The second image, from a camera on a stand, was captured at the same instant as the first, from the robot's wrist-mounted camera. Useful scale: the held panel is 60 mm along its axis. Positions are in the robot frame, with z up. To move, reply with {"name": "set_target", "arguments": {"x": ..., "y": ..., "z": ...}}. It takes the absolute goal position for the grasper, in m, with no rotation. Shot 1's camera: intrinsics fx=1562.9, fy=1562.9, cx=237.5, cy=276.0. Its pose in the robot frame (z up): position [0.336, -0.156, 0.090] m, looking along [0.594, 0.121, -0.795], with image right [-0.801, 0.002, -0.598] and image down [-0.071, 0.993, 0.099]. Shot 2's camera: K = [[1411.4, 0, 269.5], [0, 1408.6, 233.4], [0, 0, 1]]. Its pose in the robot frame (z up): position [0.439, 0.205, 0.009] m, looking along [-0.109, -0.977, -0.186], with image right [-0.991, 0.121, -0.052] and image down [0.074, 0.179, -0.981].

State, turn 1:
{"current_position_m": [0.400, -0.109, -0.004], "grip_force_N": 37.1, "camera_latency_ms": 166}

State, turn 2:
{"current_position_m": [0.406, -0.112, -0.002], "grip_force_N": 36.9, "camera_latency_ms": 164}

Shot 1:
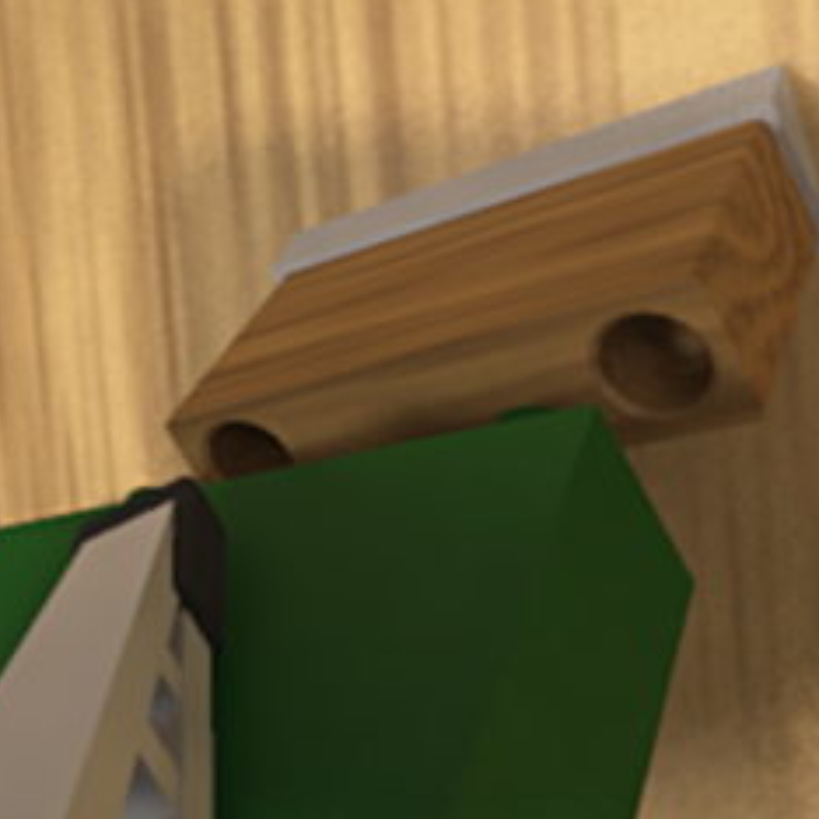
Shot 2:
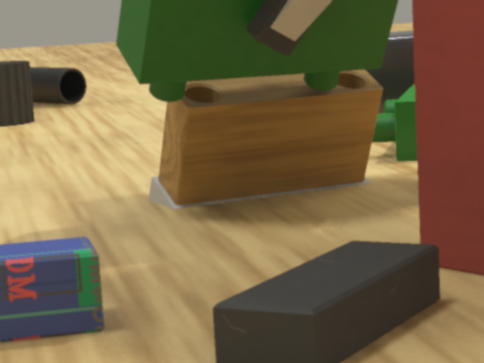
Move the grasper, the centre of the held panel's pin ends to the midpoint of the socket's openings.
{"name": "set_target", "arguments": {"x": 0.397, "y": -0.118, "z": -0.002}}

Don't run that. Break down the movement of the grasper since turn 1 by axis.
[0.006, -0.003, 0.002]

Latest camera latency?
164 ms

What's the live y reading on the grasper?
-0.112 m
